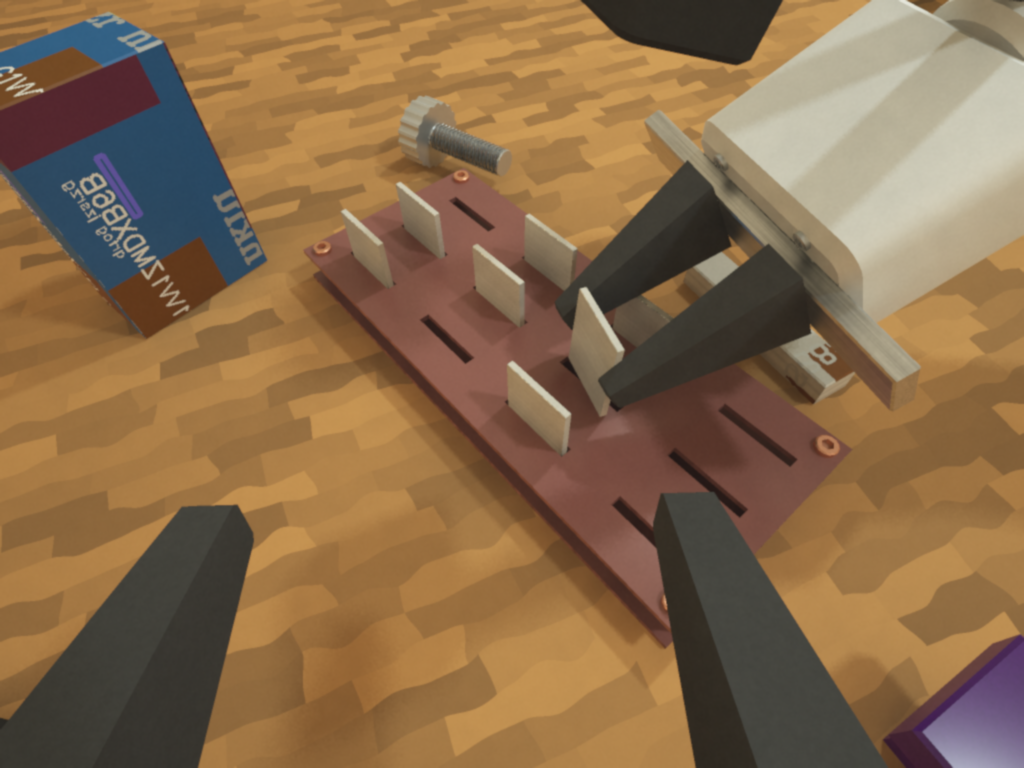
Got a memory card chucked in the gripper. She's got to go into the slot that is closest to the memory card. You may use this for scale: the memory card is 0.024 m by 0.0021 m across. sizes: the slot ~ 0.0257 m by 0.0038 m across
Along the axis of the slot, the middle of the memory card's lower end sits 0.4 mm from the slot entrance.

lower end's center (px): (586, 385)
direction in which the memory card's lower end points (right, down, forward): [-0.02, 0.58, 0.82]
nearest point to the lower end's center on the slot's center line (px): (591, 382)
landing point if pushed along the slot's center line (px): (586, 386)

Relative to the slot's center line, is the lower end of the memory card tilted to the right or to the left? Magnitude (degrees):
2° left

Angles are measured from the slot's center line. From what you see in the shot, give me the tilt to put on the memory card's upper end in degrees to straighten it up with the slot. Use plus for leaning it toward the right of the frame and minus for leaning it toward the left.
-2°

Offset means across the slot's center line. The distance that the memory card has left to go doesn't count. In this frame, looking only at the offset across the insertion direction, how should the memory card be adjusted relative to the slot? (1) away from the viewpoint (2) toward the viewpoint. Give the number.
1

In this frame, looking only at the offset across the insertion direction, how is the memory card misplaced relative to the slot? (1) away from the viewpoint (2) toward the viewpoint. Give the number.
2

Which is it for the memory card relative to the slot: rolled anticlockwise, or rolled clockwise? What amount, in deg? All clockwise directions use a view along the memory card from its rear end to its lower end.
20° clockwise

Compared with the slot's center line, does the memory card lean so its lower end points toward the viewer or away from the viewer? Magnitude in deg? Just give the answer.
0°

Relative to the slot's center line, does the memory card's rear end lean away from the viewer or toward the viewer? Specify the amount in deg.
0°
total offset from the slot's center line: 2 mm
